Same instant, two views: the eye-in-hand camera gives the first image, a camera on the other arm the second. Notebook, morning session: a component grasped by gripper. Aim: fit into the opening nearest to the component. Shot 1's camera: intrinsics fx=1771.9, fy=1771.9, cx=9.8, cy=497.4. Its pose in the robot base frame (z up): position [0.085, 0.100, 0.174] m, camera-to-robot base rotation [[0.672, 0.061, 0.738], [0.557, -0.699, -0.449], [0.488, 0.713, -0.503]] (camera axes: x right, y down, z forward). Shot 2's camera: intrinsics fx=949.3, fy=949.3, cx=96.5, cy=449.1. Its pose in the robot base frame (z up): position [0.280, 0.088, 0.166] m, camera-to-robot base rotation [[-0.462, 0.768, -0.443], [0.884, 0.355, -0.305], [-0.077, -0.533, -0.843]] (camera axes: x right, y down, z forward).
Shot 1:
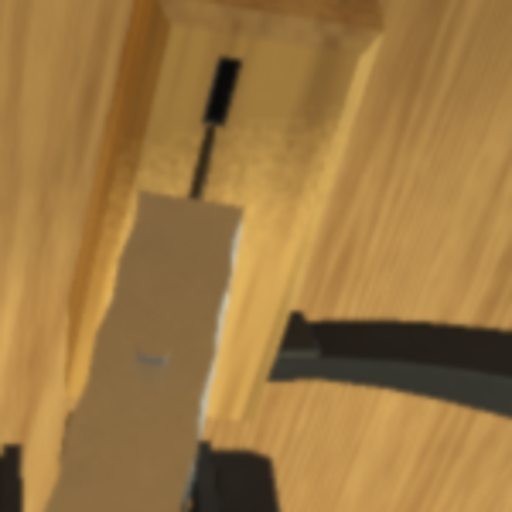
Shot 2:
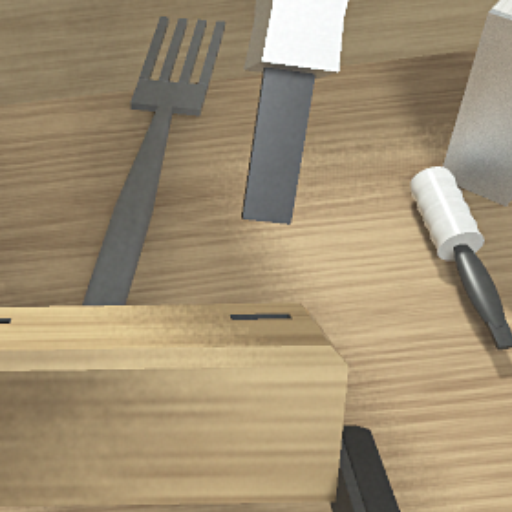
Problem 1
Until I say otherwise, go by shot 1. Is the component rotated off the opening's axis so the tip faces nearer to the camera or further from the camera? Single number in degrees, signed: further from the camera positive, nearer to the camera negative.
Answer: 9.9
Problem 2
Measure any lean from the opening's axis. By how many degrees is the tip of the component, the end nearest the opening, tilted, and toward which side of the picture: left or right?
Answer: 7.0° to the right
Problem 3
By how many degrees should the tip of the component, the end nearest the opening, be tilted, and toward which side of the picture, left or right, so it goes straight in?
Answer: 7.0° to the left
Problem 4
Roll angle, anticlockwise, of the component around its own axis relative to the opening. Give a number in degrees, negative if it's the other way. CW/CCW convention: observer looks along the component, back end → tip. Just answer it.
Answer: 5.0
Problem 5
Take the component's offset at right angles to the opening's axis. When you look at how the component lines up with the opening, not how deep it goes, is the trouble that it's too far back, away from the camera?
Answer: No
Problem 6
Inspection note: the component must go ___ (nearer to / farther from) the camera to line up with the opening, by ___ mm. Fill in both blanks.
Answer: Farther from, 0.7 mm
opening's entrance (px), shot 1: (221, 92)
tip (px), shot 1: (206, 156)
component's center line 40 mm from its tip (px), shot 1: (142, 418)
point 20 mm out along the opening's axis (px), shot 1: (229, 230)
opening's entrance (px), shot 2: (260, 316)
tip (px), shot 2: (265, 221)
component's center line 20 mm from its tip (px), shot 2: (295, 33)
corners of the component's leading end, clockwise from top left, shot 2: (240, 218), (288, 224), (291, 224), (242, 219)
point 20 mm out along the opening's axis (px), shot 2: (270, 137)
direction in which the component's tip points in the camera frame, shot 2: [-0.11, 0.96, 0.26]
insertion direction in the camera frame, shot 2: [0.02, 0.91, 0.41]
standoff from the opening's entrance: 10.6 mm
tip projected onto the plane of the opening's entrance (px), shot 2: (260, 312)
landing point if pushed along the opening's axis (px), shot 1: (203, 86)
